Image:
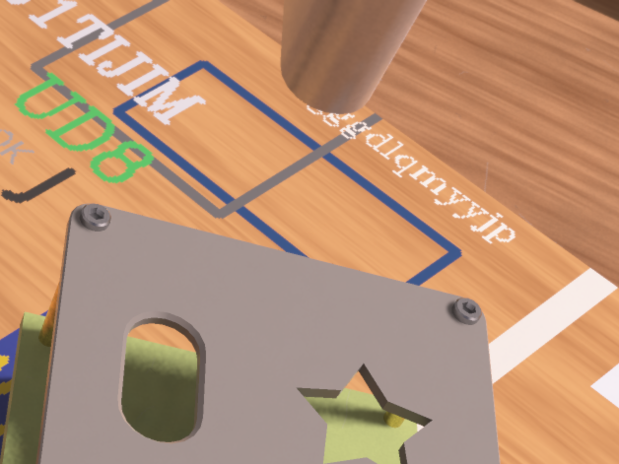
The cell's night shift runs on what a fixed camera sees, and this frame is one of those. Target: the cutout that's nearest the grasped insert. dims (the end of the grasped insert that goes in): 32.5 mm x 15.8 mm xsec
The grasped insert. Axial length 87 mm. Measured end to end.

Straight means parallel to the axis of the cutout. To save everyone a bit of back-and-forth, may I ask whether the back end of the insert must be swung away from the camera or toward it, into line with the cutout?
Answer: Away

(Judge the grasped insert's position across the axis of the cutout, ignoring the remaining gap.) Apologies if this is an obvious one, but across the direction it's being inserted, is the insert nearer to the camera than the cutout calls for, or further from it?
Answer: further

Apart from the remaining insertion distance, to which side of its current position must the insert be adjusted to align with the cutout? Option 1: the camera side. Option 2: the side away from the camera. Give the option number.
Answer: 1

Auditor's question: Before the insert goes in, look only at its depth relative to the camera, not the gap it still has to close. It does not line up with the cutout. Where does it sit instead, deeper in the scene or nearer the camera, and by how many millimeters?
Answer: Deeper in the scene, 1.3 mm
